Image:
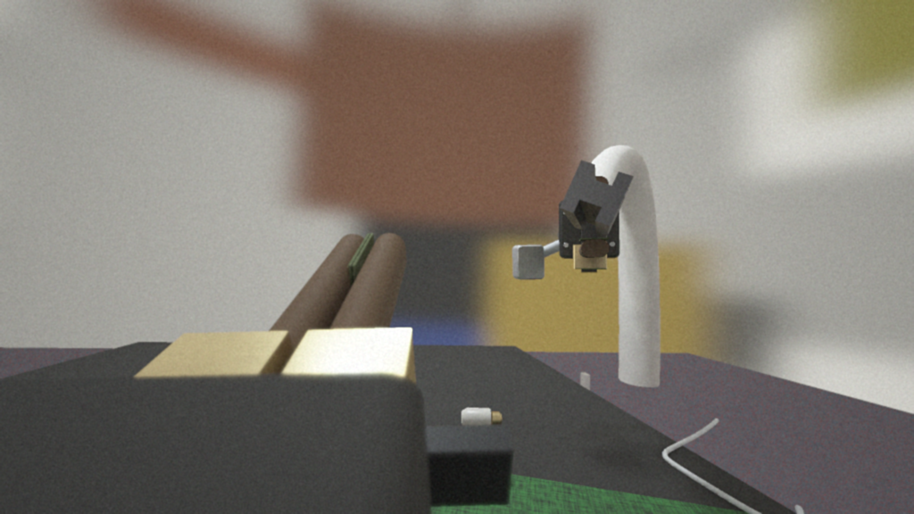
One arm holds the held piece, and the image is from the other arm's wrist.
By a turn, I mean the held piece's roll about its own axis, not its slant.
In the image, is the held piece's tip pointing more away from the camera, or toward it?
toward
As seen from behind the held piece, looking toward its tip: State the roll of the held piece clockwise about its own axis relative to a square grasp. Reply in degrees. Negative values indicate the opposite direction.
-24.3
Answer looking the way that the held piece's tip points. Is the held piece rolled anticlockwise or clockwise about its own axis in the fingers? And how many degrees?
anticlockwise, 24.3 degrees
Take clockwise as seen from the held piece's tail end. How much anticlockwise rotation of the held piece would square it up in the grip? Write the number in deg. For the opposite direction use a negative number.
-24.3
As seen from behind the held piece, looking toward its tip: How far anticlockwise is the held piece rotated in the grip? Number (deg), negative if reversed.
24.3
